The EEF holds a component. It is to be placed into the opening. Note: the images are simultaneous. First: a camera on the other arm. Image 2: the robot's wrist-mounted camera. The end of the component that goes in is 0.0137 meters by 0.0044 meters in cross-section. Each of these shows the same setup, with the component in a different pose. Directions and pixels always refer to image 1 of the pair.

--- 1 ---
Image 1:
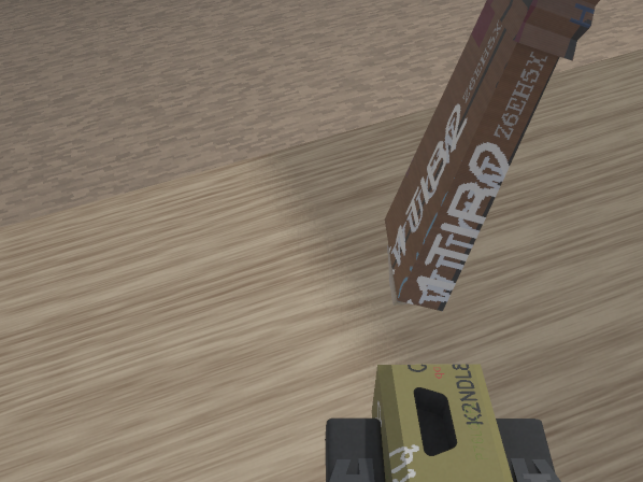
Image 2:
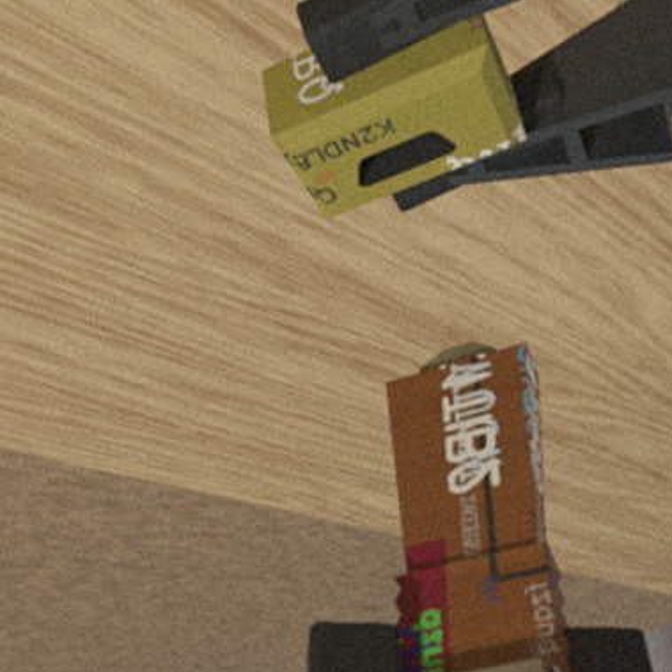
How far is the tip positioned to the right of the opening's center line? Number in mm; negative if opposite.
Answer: -9

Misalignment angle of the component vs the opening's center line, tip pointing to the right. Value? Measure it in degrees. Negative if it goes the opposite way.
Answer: -14

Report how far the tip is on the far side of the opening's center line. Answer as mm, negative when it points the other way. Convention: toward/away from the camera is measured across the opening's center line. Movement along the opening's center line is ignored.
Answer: -3

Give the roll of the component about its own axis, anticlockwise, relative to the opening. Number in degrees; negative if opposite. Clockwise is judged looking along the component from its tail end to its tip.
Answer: -2

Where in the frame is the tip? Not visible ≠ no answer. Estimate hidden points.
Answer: [397, 293]

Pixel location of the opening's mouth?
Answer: [435, 420]

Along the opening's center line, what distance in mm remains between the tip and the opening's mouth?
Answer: 29 mm

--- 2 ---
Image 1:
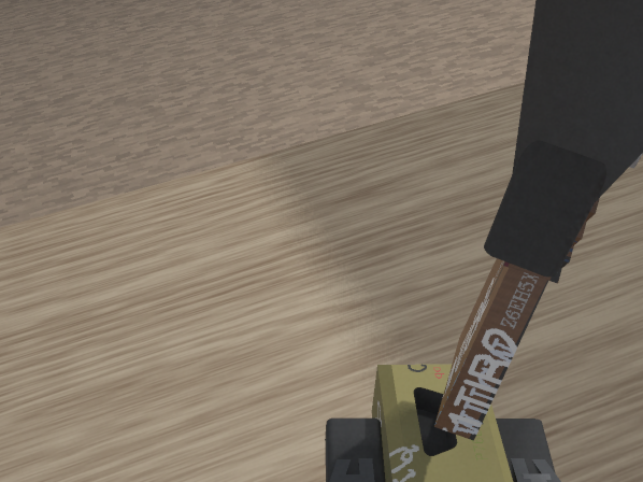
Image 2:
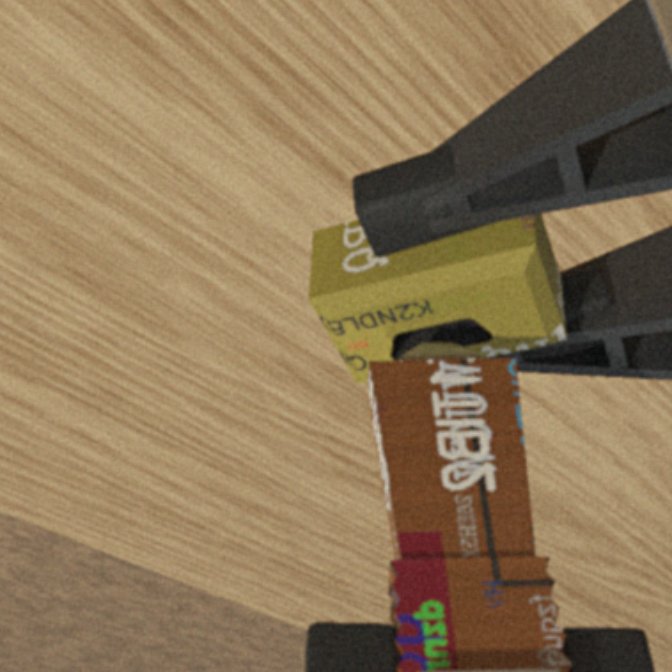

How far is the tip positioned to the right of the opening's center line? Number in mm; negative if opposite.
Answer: +3

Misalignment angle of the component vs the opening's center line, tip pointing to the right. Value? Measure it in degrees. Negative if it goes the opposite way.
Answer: -7

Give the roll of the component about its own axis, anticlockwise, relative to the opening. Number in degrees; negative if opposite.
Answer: -21

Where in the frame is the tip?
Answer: [456, 406]

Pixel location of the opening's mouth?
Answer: [435, 420]

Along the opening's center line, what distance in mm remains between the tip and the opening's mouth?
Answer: 4 mm

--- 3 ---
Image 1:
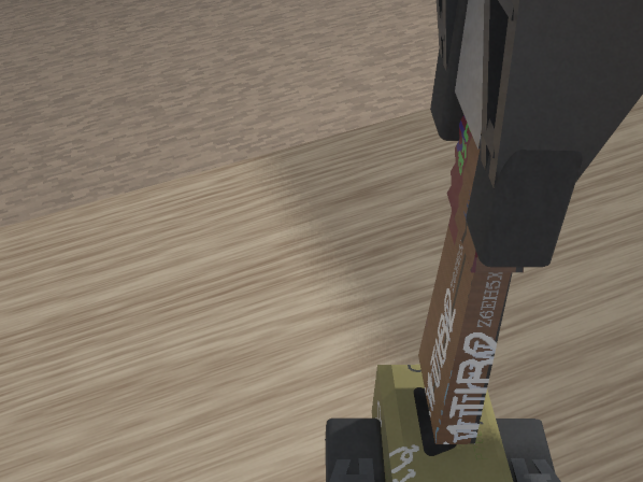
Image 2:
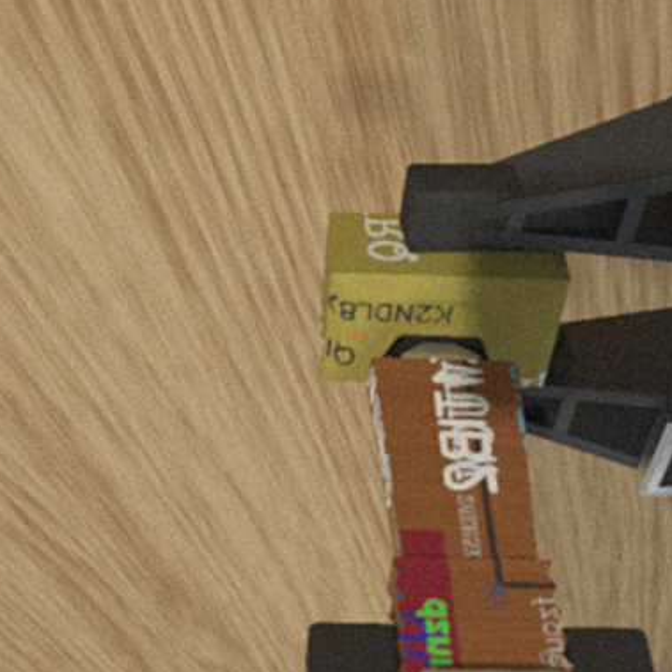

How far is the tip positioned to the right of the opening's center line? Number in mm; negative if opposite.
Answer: +1

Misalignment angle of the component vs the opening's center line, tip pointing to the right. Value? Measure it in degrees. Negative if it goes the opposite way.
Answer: 0

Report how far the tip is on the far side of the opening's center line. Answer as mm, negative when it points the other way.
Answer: 0

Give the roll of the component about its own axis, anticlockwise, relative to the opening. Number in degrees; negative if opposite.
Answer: 0

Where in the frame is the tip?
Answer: [439, 419]

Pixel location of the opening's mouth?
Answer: [435, 420]

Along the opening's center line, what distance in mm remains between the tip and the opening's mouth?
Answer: 0 mm

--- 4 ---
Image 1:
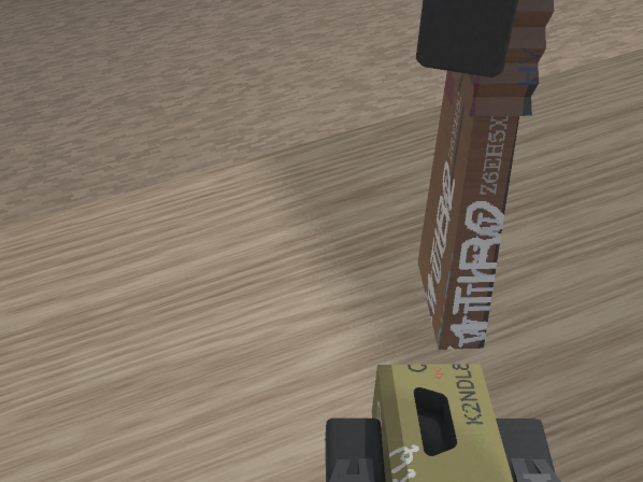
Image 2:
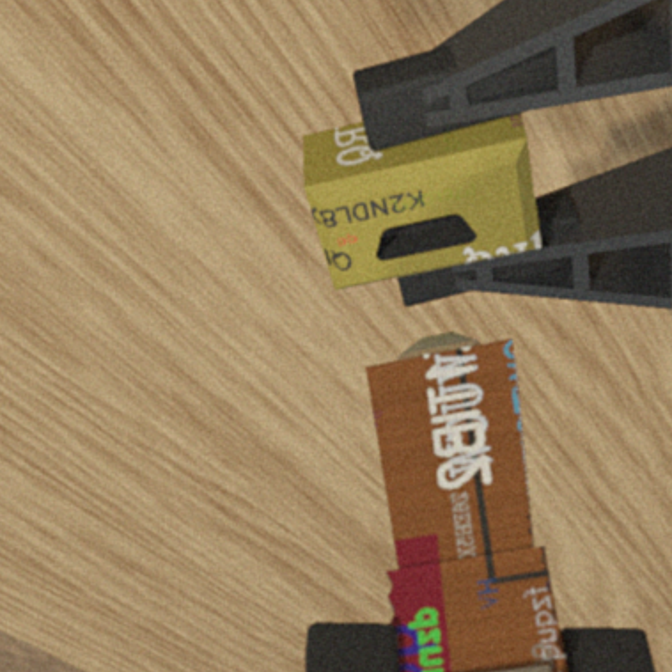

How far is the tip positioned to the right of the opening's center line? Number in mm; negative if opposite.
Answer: -2

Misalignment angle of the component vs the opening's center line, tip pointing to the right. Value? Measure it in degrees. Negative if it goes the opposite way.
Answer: +2

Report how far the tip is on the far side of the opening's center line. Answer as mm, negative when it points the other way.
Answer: 0

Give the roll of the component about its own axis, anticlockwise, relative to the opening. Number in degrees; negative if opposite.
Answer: 0

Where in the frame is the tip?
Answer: [444, 330]

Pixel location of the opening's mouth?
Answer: [435, 420]

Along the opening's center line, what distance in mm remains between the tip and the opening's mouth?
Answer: 21 mm

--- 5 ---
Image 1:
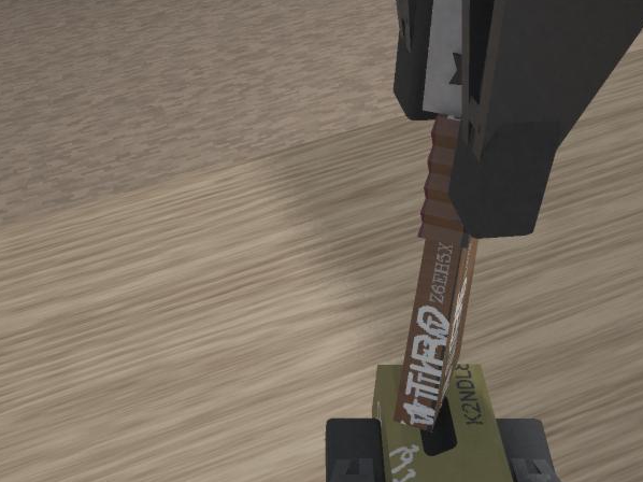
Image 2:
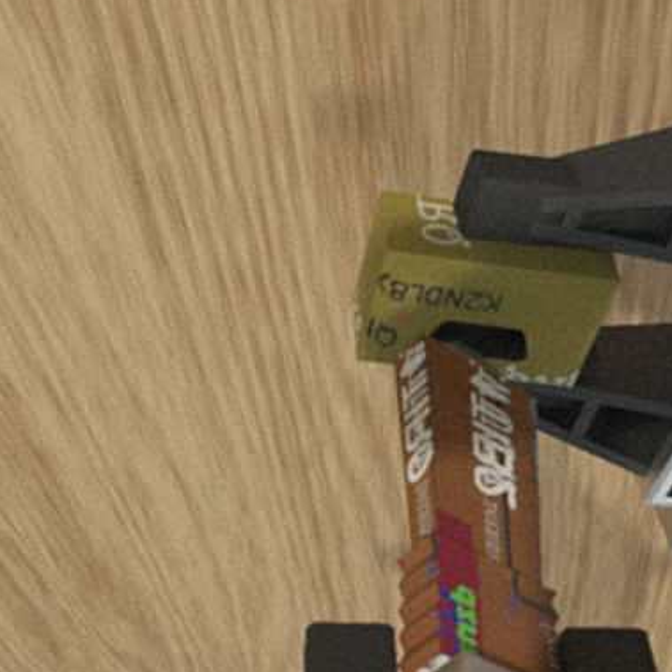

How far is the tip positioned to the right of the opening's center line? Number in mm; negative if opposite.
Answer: -2

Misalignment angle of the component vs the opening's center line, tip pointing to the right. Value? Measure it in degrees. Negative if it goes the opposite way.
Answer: +1

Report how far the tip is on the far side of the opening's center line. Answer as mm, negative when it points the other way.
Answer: +1

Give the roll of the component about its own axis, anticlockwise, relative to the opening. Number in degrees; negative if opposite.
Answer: -24

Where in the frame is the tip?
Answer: [424, 410]

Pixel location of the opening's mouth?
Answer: [435, 420]

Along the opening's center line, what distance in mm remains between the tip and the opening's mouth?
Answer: 1 mm

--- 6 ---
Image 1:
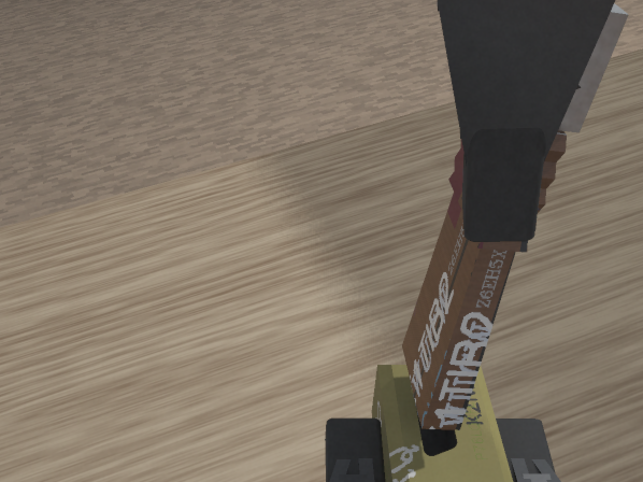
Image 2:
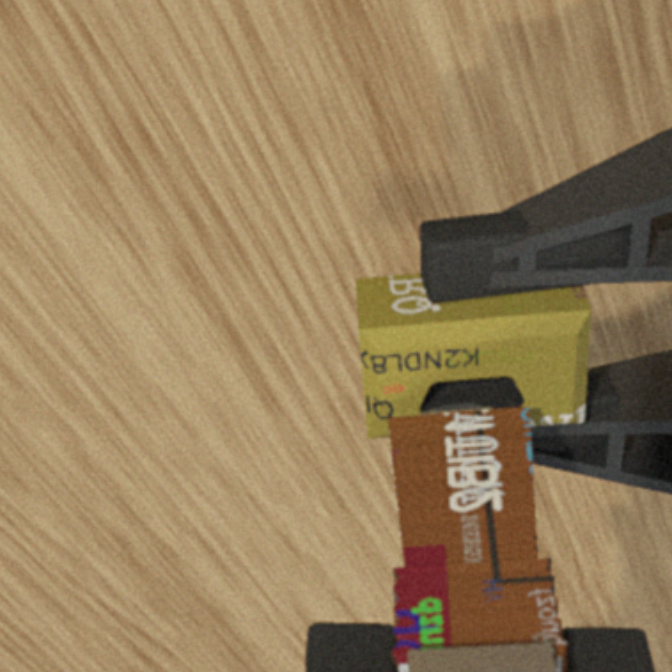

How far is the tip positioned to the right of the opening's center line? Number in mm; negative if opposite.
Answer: -3

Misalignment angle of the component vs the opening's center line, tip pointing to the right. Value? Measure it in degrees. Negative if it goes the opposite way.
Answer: -5

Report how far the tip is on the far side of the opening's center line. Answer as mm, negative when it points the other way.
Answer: +1

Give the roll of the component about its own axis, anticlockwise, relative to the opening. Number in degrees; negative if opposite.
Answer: +2

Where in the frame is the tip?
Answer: [421, 409]

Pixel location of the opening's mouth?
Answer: [435, 420]

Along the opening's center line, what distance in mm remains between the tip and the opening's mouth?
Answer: 0 mm
